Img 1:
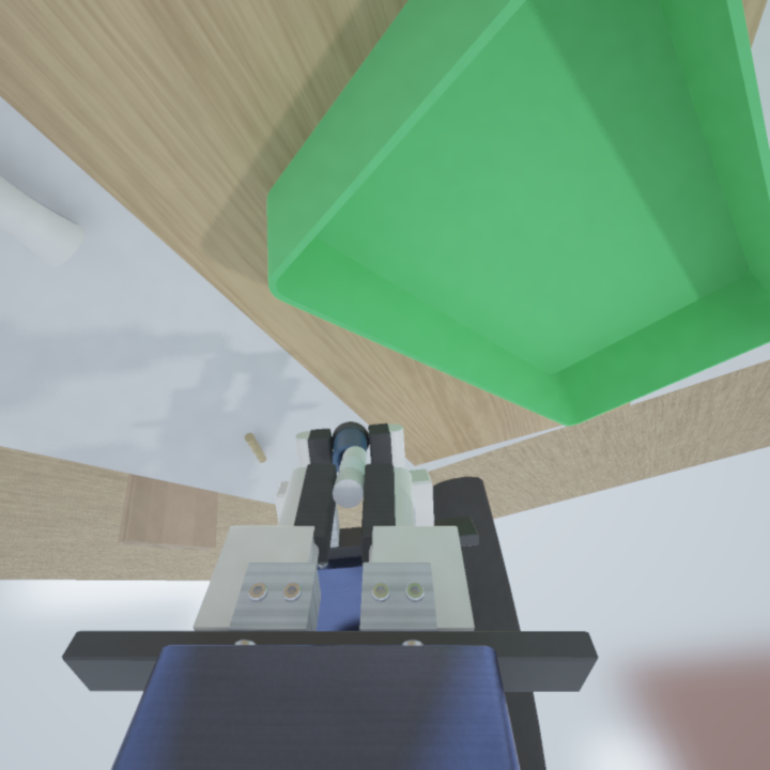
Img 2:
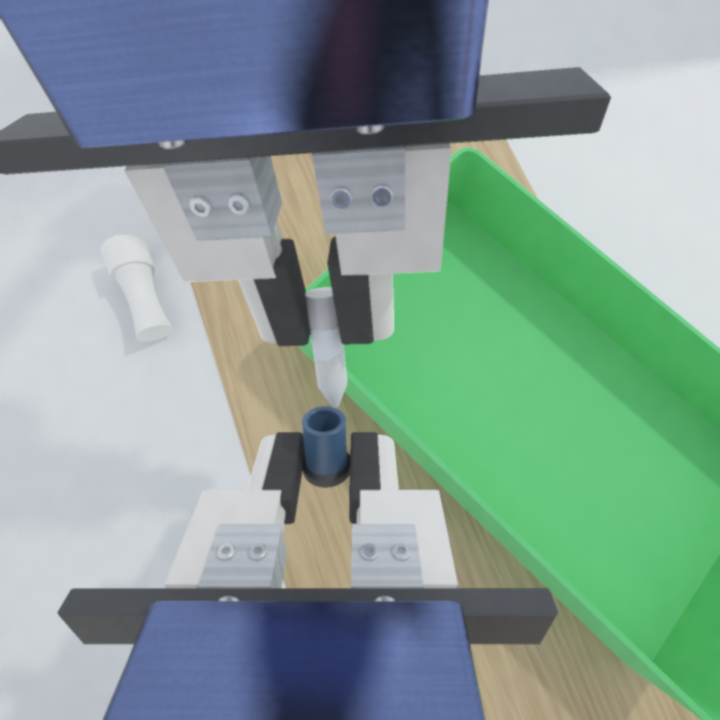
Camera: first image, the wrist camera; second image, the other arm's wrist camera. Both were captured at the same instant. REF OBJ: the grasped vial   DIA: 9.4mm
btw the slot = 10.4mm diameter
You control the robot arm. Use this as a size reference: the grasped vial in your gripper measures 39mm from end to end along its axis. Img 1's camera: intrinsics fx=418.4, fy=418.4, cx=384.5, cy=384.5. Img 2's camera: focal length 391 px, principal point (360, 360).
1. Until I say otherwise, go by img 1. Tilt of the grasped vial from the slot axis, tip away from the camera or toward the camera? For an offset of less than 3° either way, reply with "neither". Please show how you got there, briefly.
If it were straight, the grasped vial would be seen about 25° from end-on
It's seen about 20° from end-on
Its back end leans 25 - 20 = 5° toward the camera, so its tip points away from the camera
So: away

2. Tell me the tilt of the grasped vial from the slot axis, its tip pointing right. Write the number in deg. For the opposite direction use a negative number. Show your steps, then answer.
Tip at (357, 450)
30 mm back along its center line: (350, 481)
If it were straight, that would be at (357, 489)
The difference has a component of 7.0 px left
At about 3.05 px/mm, that's 7.0 / 3.05 = 2.3 mm
Its back end leans asin(2.3 / 30) = 4° that way, so its tip points right
So: +4

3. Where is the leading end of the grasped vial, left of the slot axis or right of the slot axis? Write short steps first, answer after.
Tip at (357, 450), slot at (349, 461)
Gap along the axis ≈ 1.4 mm
Pushed straight in, it lands at (357, 449)
Its miss has a component of 7.1 px right
Scale that way ≈ 2.49 px/mm
Offset = 7.1 / 2.49 = 2.9 mm
So: right

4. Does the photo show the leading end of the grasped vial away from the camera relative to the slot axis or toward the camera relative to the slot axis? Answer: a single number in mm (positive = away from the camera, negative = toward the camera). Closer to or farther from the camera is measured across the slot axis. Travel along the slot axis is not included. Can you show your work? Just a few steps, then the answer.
Img 1: tip at (357, 450), slot at (349, 461)
Img 2: tip at (335, 405), slot at (323, 419)
Let g be the gap along the axis, d the offset away from img 1's camera, and s the offset to the right in img 1
s ≈ 2.9 mm
In img 1 it looks -4.3 mm out along the axis: 0.44 g + 0.9 d - 0.02 s = -4.3
In img 2 it looks 4.1 mm out along the axis: 0.75 g - 0.65 d - 0.15 s = 4.1
Solving: g = 1.4 mm, d = -5.4 mm
So: -5.4
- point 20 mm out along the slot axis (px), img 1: (349, 486)
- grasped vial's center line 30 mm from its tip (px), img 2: (325, 321)
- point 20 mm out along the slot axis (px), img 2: (320, 368)
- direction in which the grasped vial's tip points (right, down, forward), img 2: [0.07, 0.88, 0.47]
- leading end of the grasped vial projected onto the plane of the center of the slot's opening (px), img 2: (335, 408)
